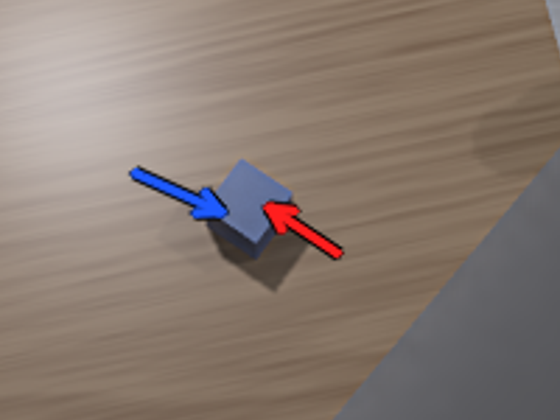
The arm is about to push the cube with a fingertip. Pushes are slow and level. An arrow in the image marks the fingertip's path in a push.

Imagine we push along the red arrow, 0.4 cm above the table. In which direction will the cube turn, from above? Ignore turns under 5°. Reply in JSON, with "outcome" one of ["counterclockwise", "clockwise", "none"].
{"outcome": "counterclockwise"}
